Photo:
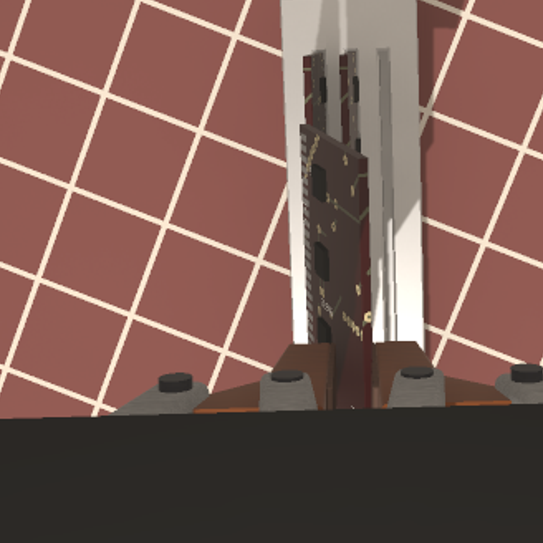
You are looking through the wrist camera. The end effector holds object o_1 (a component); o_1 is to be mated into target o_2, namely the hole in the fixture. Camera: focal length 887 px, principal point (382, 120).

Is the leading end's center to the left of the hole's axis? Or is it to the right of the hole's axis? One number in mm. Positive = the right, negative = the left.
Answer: -13.8

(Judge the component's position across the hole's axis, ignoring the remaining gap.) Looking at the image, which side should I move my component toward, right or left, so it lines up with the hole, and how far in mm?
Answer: Right, 13.8 mm

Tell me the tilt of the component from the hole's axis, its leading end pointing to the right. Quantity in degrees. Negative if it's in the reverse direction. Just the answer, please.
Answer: -23

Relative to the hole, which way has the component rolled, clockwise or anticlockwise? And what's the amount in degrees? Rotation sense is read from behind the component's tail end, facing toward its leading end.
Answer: 0°

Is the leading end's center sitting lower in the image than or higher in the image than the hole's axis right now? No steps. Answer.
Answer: Lower

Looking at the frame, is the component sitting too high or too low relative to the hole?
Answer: Too low

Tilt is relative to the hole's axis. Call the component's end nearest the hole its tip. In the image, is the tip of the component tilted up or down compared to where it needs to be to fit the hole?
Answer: up

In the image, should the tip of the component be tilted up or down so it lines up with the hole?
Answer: down
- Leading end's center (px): (311, 327)
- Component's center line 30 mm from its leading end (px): (366, 398)
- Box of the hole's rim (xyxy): [378, 56, 396, 381]
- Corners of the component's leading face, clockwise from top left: (299, 133), (308, 133), (321, 505), (313, 507)
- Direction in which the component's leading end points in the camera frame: [-0.37, -0.16, 0.92]
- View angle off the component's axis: 28°
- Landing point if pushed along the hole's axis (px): (328, 273)
